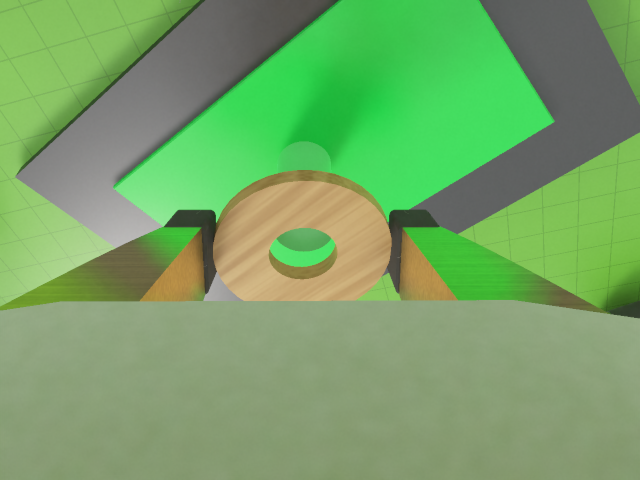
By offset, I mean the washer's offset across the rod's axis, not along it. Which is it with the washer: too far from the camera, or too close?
Too far from the camera, 1.6 mm.
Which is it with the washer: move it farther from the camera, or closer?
Move it closer to the camera, 1.6 mm.
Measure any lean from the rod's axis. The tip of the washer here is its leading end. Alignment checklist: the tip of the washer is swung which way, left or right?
left
